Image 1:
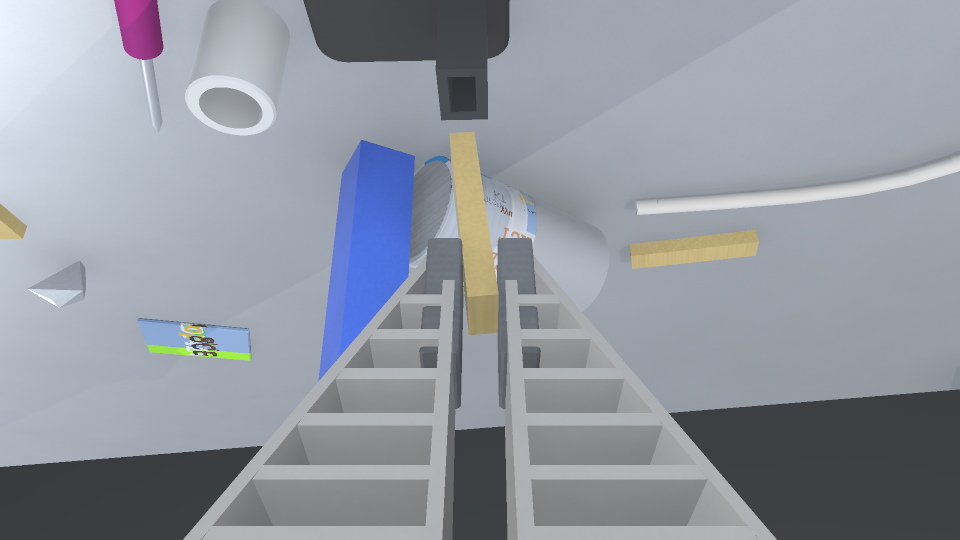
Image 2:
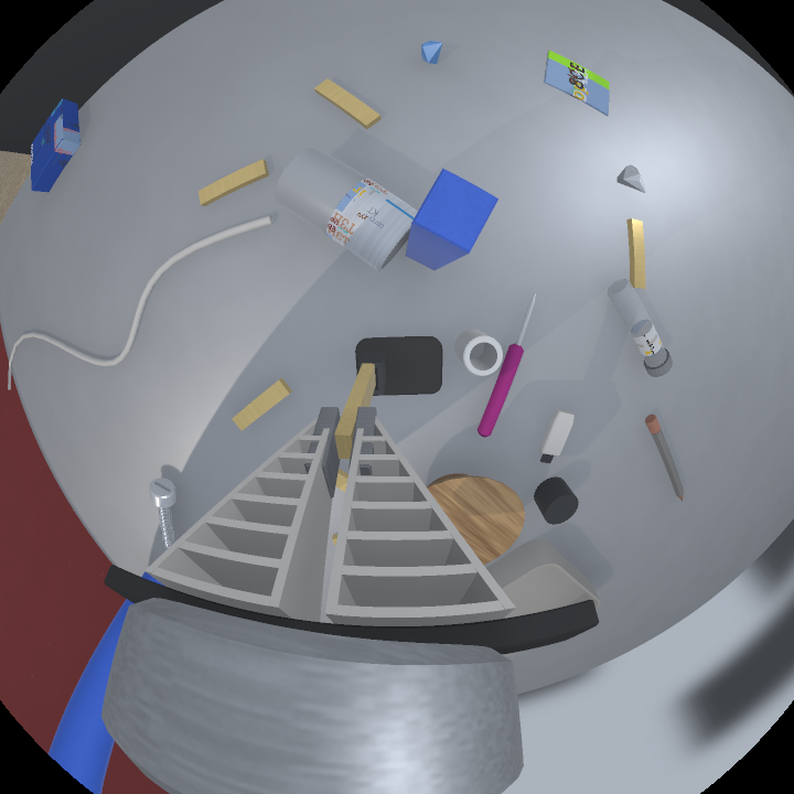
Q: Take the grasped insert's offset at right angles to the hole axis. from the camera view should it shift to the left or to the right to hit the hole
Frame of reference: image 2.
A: to the right
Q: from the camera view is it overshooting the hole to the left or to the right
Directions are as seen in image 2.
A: to the left
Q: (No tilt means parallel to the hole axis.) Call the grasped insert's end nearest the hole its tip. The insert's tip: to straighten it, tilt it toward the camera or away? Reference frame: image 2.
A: Away, by 15.4°.
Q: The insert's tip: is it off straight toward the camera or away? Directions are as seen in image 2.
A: Toward, by 15.4°.
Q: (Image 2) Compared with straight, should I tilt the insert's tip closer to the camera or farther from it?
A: Farther from the camera.
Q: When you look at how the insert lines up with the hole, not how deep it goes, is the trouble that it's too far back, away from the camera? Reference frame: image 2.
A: No
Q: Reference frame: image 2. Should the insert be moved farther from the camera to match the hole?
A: Yes
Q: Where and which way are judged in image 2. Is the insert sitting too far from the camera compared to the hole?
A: No
